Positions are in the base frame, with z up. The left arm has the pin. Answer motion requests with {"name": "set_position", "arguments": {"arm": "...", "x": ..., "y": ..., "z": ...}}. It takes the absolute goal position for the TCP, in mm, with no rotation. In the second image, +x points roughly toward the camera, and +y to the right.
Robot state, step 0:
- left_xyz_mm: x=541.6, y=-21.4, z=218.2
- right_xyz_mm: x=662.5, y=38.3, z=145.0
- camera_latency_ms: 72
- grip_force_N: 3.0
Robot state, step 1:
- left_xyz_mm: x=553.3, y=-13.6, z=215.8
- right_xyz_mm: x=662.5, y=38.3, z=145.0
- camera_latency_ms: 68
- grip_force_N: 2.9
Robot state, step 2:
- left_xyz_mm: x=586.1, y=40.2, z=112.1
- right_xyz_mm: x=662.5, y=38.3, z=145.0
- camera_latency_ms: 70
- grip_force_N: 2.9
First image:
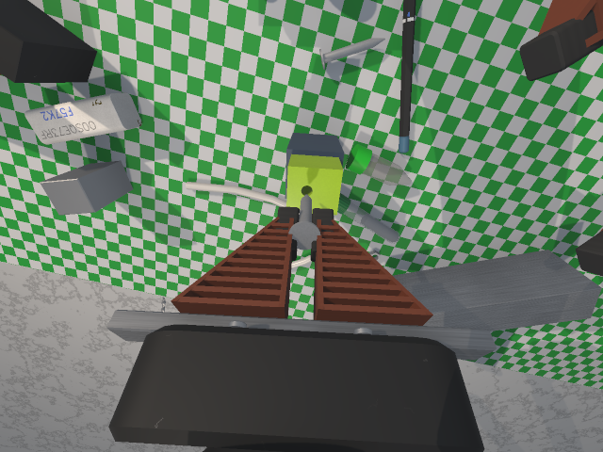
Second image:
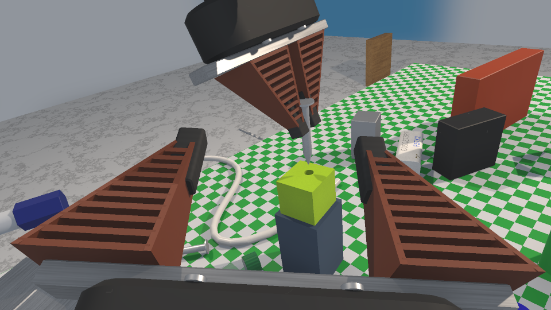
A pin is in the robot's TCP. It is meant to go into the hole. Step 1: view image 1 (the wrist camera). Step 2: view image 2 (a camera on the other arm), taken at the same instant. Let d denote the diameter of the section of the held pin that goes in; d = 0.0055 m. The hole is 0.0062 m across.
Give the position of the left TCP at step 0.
x=541.6, y=-21.4, z=218.2
